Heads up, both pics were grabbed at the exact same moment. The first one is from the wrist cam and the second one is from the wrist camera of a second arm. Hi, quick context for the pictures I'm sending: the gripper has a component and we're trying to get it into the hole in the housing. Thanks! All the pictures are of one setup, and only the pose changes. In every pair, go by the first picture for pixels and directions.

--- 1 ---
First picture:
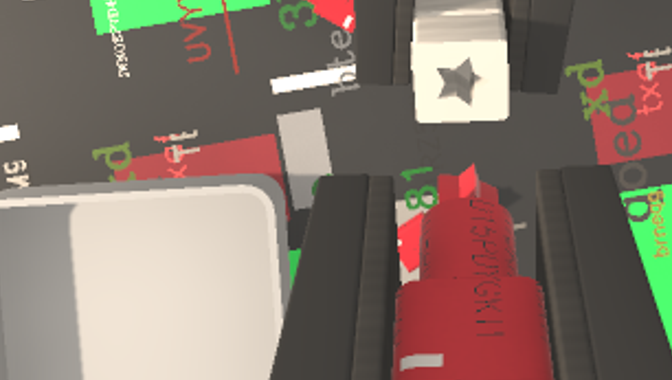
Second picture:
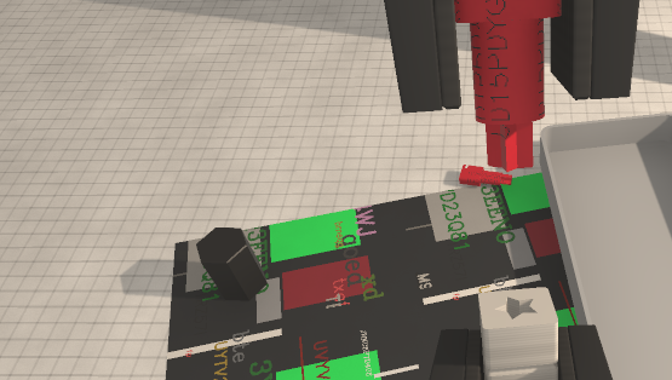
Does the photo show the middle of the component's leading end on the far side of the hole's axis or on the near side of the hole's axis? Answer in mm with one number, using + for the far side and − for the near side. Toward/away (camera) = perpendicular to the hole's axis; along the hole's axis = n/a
0
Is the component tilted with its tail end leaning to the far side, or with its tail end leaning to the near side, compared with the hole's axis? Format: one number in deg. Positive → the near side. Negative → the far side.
0
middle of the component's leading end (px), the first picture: (465, 188)
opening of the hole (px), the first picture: (461, 82)
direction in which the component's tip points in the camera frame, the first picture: [0.00, -0.49, 0.87]

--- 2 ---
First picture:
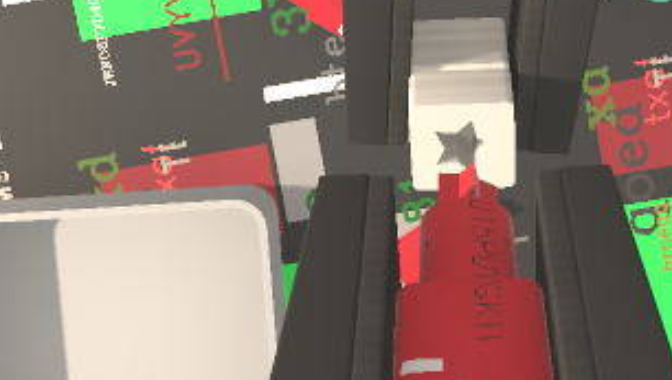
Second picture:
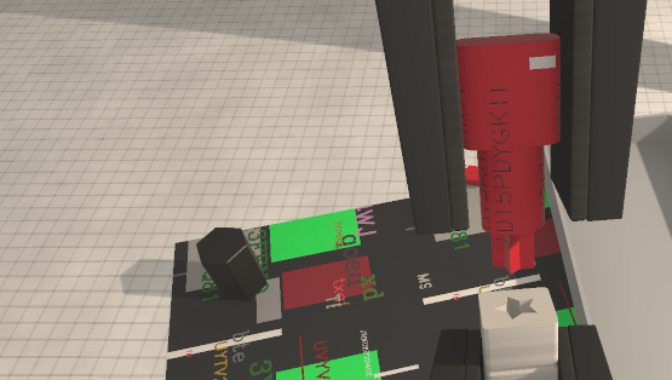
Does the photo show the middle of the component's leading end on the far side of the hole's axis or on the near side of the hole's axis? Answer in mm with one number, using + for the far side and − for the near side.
0
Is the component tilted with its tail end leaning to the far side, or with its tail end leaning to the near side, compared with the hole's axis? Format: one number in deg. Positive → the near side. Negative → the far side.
0
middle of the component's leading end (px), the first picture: (464, 186)
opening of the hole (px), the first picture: (462, 147)
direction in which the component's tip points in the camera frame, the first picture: [0.00, -0.51, 0.86]

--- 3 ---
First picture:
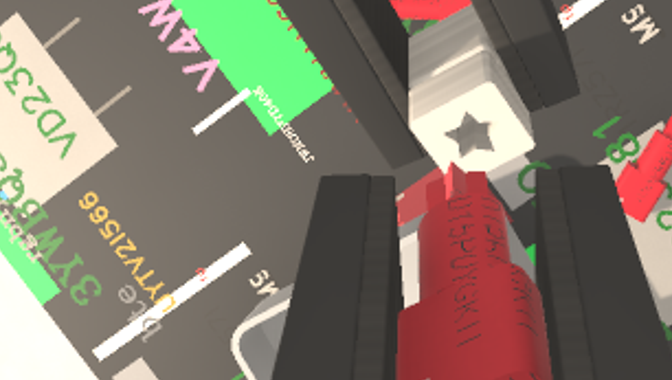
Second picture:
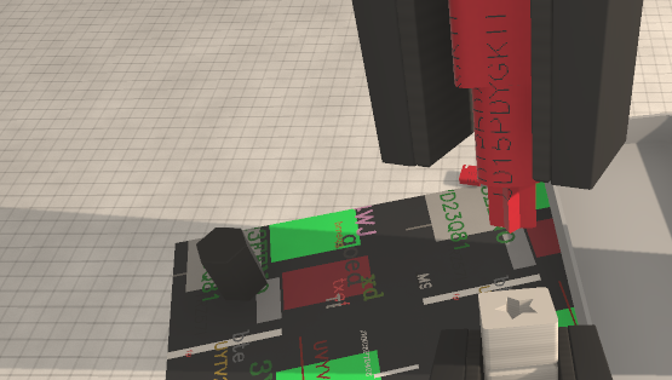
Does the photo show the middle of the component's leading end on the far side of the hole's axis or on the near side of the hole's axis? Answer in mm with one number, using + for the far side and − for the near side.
-6
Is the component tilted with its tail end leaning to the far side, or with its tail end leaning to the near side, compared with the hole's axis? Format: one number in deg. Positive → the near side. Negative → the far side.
0
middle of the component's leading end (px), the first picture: (458, 184)
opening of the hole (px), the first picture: (472, 135)
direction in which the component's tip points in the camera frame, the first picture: [-0.03, -0.53, 0.85]
